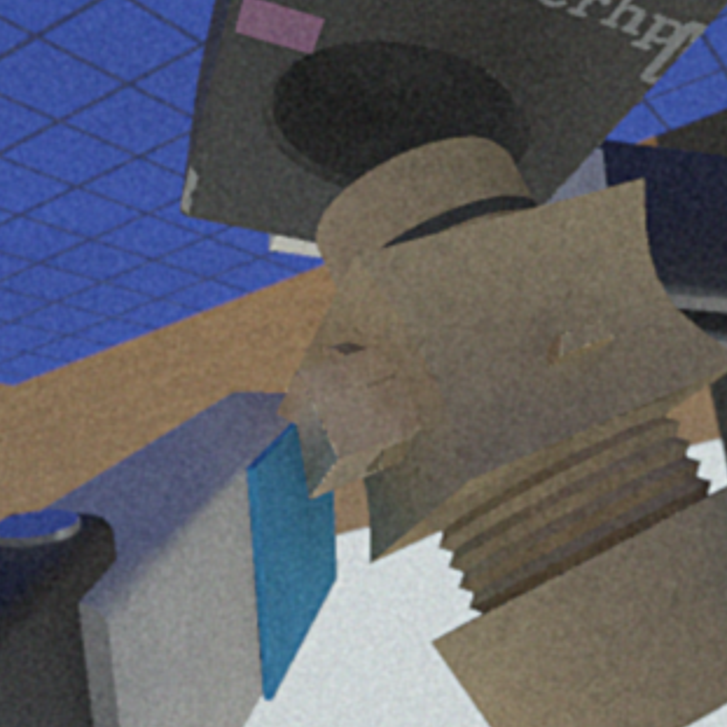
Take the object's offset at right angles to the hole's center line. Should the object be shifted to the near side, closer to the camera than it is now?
Yes

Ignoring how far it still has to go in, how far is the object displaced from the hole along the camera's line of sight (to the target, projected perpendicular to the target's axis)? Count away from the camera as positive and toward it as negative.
+3 mm

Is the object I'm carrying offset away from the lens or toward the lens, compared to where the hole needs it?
It's offset away from the lens.

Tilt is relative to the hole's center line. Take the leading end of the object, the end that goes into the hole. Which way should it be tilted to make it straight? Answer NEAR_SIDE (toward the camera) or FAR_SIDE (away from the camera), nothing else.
FAR_SIDE

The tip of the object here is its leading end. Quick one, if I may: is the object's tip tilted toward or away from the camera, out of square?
Toward

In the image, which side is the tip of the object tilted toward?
Left

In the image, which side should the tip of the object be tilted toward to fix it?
Right

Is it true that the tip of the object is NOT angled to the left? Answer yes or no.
no

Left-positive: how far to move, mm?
2 mm

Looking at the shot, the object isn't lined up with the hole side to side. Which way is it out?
Right
